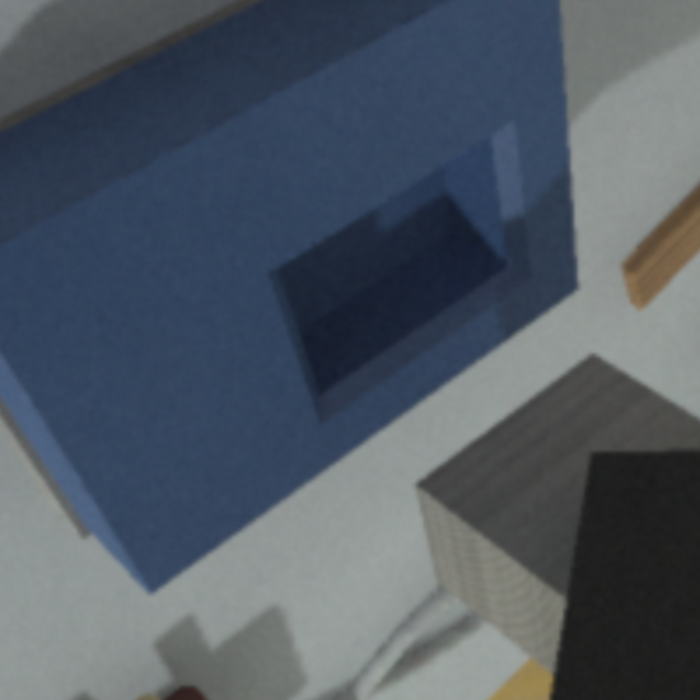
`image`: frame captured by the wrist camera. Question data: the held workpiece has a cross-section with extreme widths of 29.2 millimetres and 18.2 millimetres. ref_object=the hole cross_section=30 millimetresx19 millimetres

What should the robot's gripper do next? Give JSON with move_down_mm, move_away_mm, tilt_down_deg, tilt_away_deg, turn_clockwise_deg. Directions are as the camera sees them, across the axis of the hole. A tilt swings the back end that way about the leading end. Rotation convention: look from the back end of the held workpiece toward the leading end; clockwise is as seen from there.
{"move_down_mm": -11.3, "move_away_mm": -19.0, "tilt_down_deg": 2, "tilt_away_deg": 1, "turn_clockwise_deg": -2}
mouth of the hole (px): [415, 275]
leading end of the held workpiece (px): [512, 466]
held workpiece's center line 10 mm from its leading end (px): [570, 507]
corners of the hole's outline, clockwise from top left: [288, 277], [503, 143], [518, 274], [330, 404]
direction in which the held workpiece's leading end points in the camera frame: [-0.72, -0.53, 0.46]
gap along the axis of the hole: 13.9 mm
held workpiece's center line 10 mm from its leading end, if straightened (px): [568, 509]
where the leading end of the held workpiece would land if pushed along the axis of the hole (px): [440, 410]
